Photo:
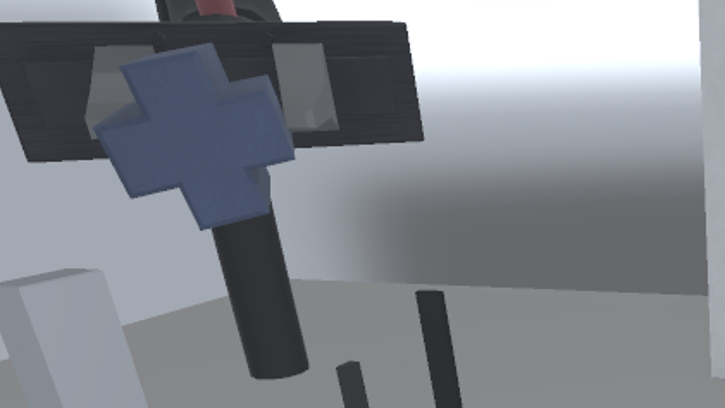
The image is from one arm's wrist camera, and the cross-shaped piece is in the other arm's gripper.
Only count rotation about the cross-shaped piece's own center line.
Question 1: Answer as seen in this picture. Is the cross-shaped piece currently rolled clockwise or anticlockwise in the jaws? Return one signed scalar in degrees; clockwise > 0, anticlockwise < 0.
-10
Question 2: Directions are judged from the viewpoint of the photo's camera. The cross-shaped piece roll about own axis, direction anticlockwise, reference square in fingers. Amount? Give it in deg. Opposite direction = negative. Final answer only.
10
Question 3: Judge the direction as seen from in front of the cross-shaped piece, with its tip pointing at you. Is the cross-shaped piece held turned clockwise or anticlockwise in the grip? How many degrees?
10° anticlockwise
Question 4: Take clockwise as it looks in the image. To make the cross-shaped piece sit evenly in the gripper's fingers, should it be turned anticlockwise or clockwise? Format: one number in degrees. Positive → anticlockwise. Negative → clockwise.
-10
